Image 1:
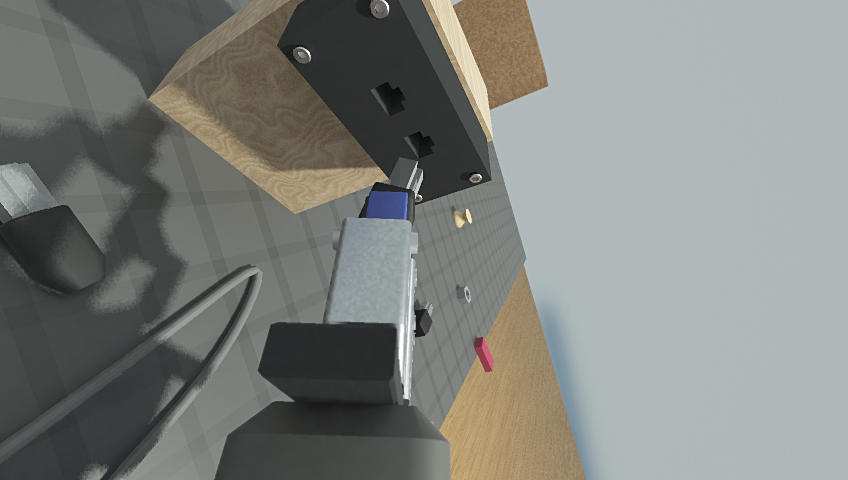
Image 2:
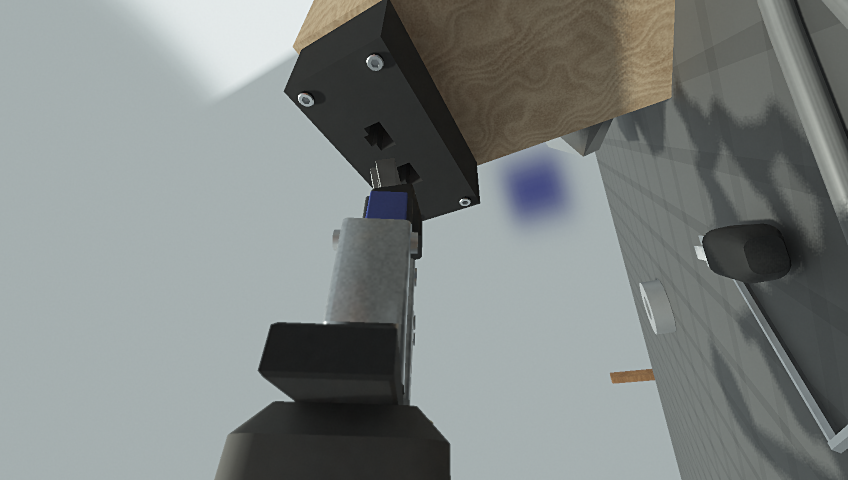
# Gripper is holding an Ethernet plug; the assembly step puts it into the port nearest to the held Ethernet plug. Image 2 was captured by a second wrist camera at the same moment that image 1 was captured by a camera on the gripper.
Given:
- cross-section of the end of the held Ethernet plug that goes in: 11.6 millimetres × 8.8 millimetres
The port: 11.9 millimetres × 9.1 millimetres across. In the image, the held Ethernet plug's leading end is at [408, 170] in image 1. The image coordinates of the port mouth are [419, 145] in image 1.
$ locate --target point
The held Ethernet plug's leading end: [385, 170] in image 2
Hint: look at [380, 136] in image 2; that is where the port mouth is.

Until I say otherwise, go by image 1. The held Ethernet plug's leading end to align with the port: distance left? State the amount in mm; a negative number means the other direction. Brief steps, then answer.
Tip at [408, 170], port at [419, 145]
Gap along the axis ≈ 16.1 mm
Pushed straight in, it lands at [410, 141]
Its miss has a component of 8.9 px left
Scale that way ≈ 2.57 px/mm
Offset = 8.9 / 2.57 = 3.5 mm
Final answer: -3.5

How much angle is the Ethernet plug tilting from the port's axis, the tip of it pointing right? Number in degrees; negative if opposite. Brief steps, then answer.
Tip at [408, 170]
10 mm back along its center line: [400, 190]
If it were straight, that would be at [407, 191]
The difference has a component of 7.0 px left
At about 2.89 px/mm, that's 7.0 / 2.89 = 2.4 mm
Its tail end leans asin(2.4 / 10) = 14° that way, so its tip points right
Final answer: +14

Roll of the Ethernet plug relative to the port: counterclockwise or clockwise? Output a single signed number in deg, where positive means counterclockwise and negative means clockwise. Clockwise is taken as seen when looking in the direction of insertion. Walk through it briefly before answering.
Across its tip, its midline runs from [396, 168] to [420, 173]
Matched to the port, that would run from [398, 172] to [418, 168]
So it's rolled about 30° clockwise
Final answer: -30

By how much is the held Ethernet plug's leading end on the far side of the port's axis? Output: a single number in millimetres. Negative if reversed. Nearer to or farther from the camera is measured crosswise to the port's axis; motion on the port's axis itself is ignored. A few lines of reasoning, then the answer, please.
Image 1: tip at [408, 170], port at [419, 145]
Image 2: tip at [385, 170], port at [380, 136]
Let g be the gap along the axis, d the offset away from image 1's camera, and s the offset to the right in image 1
s ≈ -3.5 mm
In image 1 it looks 9.0 mm out along the axis: 0.65 g + 0.76 d + 0.01 s = 9.0
In image 2 it looks 11.4 mm out along the axis: 0.64 g - 0.76 d + 0.11 s = 11.4
Solving: g = 16.1 mm, d = -1.9 mm
Final answer: -1.9

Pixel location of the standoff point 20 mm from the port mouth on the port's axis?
[417, 182]

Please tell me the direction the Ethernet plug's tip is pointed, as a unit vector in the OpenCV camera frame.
[0.26, -0.79, 0.55]

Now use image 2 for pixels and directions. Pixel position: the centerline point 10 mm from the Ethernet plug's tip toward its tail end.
[390, 190]

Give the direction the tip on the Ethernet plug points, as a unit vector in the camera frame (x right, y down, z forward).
[-0.22, -0.80, 0.56]

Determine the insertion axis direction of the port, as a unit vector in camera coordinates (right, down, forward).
[0.02, -0.82, 0.57]

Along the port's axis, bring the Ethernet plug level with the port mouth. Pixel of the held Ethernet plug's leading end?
[389, 141]

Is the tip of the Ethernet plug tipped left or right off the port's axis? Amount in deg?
left, 14°

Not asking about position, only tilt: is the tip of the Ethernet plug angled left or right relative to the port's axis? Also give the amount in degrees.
left, 14°
